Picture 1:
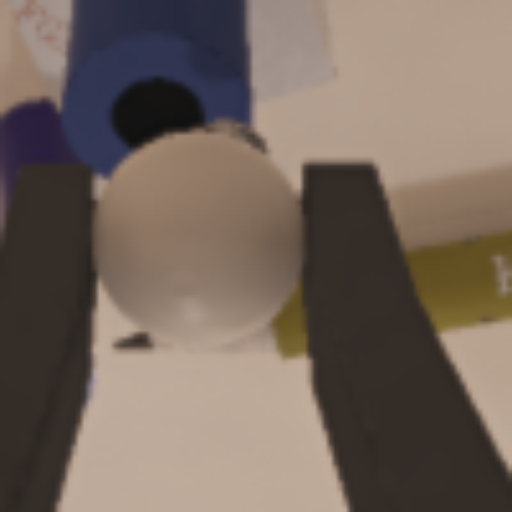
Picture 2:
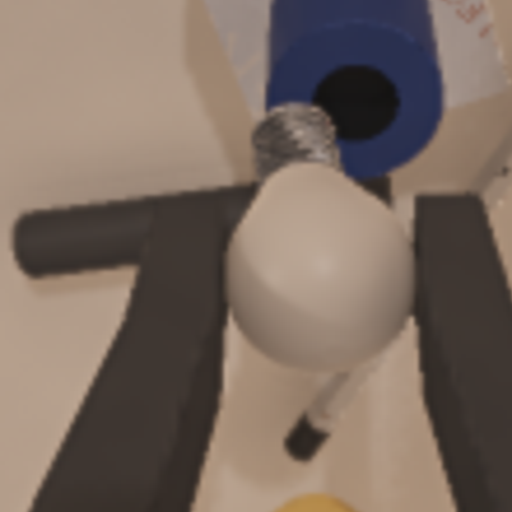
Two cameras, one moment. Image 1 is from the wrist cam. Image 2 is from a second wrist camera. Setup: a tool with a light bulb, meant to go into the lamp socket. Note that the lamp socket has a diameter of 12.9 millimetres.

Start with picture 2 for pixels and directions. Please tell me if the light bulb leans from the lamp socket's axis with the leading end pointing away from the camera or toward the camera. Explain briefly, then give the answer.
If it were straight, the light bulb would be seen about 29° from end-on
It's seen about 45° from end-on
Its tail end leans 45 - 29 = 16° away from the camera, so its leading end points toward the camera
Answer: toward

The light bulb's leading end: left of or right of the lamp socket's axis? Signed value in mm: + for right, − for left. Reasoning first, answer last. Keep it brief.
Leading end at [291, 132], lamp socket at [355, 103]
Gap along the axis ≈ 9.3 mm
Pushed straight in, it lands at [291, 100]
Its miss has a component of 63.5 px left
Scale that way ≈ 6.81 px/mm
Offset = 63.5 / 6.81 = 9.3 mm
Answer: -9.3

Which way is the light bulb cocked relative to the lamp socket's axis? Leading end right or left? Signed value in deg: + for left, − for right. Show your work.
Leading end at [291, 132]
30 mm back along its center line: [324, 296]
If it were straight, that would be at [289, 251]
The difference has a component of 32.8 px right
At about 7.92 px/mm, that's 32.8 / 7.92 = 4.1 mm
Its tail end leans asin(4.1 / 30) = 8° that way, so its leading end points left
Answer: +8

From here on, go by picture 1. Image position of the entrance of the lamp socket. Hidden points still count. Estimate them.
[157, 117]

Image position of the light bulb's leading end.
[226, 160]

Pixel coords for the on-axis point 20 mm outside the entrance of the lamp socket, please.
[155, 206]

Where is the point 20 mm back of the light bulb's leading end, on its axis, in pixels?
[206, 217]

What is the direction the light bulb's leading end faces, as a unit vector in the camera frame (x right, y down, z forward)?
[0.13, -0.41, 0.90]

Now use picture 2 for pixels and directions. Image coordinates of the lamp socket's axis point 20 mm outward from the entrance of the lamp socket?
[359, 174]

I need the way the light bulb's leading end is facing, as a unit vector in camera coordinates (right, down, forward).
[-0.16, -0.77, 0.62]

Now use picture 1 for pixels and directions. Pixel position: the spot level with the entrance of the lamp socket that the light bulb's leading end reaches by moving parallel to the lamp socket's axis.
[225, 120]

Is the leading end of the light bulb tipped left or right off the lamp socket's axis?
right

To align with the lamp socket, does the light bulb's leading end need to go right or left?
left

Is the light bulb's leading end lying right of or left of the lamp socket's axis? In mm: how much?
right, 9.3 mm
